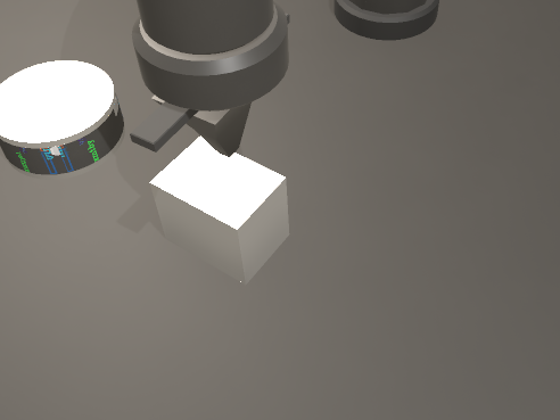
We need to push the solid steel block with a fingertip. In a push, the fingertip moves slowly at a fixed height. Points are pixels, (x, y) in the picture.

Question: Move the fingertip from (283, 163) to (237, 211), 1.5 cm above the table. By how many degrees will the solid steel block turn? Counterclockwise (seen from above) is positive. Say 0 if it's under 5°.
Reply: 0
